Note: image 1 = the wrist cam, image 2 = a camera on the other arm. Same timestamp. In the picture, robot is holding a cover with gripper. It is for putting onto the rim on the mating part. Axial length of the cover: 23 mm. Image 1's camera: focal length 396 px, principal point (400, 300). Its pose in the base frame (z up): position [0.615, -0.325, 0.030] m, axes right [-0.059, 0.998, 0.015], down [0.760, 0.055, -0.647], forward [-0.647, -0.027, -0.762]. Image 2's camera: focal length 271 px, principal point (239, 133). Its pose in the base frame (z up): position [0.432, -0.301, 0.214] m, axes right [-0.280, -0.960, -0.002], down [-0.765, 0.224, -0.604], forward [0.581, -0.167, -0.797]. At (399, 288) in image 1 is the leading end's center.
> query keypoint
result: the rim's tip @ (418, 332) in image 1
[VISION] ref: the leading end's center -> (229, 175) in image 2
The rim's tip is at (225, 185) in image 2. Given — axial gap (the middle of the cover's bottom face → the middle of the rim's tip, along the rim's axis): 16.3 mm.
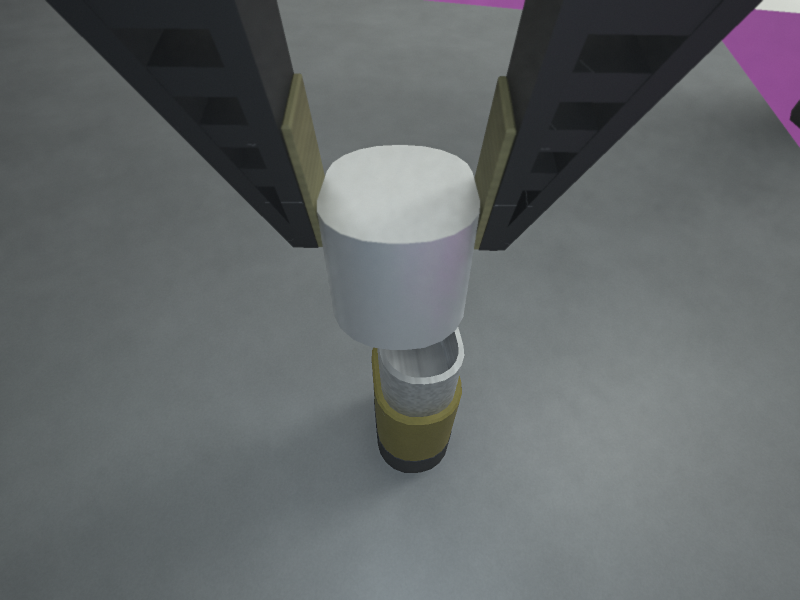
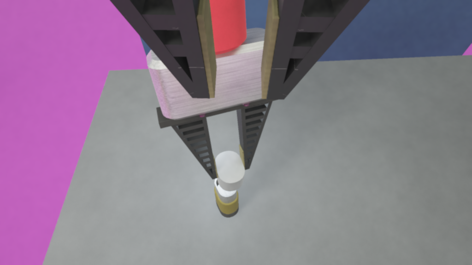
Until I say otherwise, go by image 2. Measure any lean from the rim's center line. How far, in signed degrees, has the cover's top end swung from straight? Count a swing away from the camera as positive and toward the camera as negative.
-6.0°

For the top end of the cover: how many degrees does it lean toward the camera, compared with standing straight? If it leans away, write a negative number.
+6.0°

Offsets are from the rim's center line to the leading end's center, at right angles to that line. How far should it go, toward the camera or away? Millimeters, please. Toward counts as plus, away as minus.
+1.7 mm

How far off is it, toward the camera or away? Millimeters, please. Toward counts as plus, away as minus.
-1.7 mm

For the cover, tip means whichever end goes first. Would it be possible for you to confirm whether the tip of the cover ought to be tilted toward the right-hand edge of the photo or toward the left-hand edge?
It ought to be tilted toward the right-hand edge.

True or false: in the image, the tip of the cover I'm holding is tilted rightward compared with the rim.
False

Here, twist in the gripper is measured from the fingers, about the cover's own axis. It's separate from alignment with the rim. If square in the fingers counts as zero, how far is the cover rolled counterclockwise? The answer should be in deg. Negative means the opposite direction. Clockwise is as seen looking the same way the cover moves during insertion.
0.0

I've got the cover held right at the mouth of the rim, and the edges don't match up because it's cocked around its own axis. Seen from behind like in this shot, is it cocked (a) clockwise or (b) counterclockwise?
a
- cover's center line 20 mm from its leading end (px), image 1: (399, 199)
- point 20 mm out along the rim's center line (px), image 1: (423, 273)
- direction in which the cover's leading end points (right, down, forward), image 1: [0.00, 0.73, 0.69]
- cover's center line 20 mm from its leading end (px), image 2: (229, 167)
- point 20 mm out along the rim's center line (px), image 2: (224, 175)
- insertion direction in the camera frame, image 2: [0.00, 0.60, 0.80]
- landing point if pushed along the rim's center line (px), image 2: (229, 183)
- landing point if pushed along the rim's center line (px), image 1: (398, 334)
